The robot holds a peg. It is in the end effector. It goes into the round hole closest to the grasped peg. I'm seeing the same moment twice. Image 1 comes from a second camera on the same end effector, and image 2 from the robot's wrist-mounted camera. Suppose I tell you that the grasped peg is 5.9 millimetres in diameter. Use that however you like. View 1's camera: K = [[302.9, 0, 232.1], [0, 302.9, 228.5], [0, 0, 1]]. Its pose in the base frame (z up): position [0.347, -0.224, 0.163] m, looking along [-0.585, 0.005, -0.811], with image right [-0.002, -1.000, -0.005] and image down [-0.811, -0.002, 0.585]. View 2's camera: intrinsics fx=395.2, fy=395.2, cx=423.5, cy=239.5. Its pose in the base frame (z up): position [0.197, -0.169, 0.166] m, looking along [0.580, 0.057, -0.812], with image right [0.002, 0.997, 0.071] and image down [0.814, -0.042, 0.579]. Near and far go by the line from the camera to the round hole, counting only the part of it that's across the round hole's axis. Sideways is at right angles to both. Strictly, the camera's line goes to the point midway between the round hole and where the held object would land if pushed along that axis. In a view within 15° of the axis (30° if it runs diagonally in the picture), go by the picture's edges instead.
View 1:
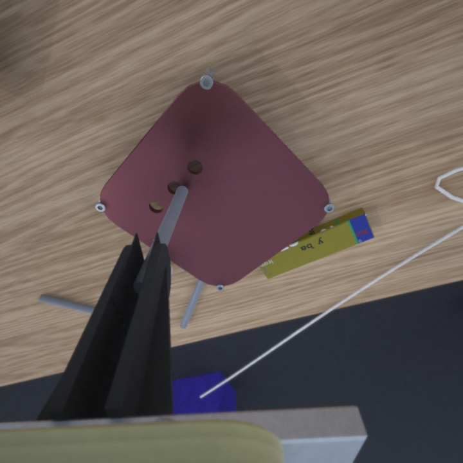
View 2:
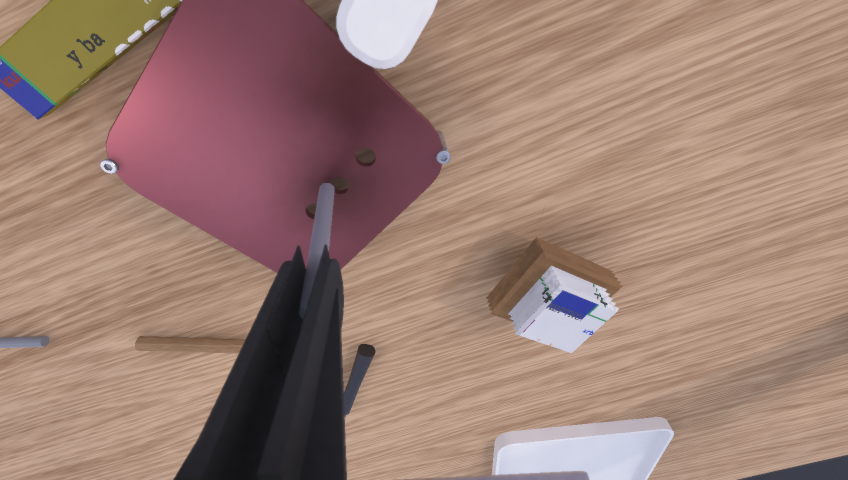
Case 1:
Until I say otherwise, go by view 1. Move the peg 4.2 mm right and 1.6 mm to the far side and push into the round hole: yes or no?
No. That move goes the wrong way. Tilt the peg's back end 4° right, pivoting on its leading end. Move the peg 4.2 mm left and 1.6 mm to the far side. Then slide it straight in.
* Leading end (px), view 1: (182, 190)
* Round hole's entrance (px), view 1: (174, 188)
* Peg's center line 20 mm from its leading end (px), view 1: (173, 211)
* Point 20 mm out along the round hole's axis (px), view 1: (168, 208)
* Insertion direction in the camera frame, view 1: [0.00, -0.58, 0.81]
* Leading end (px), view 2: (327, 189)
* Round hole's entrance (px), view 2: (339, 185)
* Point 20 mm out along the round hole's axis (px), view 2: (333, 211)
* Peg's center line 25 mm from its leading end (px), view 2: (322, 223)
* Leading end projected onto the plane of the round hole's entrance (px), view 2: (328, 185)
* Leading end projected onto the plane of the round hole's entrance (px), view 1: (183, 188)
